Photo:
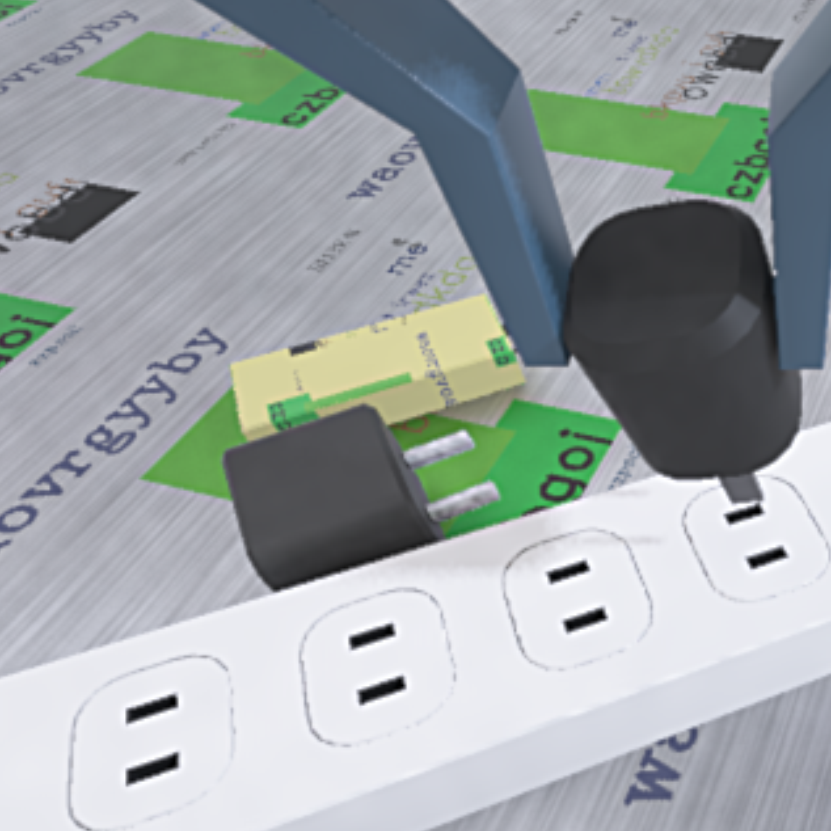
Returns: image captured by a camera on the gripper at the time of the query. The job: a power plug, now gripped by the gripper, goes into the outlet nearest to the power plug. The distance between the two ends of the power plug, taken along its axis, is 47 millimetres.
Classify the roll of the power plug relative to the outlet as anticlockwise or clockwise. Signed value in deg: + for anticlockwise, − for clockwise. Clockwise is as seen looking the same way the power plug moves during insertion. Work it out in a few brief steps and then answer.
Across its tip, its midline runs from (733, 472) to (765, 469)
Matched to the outlet, that would run from (734, 478) to (764, 463)
So it's rolled about 24° clockwise
So: -24

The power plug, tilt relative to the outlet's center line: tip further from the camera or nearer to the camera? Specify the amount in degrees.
further, 11 degrees

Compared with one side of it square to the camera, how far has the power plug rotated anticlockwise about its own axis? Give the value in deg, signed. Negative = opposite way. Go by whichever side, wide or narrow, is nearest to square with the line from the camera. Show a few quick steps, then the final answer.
Across its tip, its midline runs from (733, 472) to (765, 469)
Square to the camera, that would run from (734, 478) to (764, 463)
So it's rolled about 22° clockwise
So: -22

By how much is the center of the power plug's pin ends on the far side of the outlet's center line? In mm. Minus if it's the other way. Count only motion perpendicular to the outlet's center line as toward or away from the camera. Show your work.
Tip at (749, 471), outlet at (755, 535)
Gap along the axis ≈ 16.2 mm
Pushed straight in, it lands at (755, 527)
Its miss has a component of 7.5 px further from the camera
Scale that way ≈ 3.71 px/mm
Offset = 7.5 / 3.71 = 2.0 mm
So: +2.0

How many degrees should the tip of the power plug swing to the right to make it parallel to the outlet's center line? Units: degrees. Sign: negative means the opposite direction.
-11

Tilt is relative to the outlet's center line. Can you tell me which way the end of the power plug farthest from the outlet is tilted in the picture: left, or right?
Left
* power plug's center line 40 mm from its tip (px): (675, 312)
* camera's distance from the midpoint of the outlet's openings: 15.9 cm
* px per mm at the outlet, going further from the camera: 3.7
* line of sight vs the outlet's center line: 41 degrees
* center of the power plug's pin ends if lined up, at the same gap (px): (749, 479)
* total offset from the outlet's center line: 2.0 mm
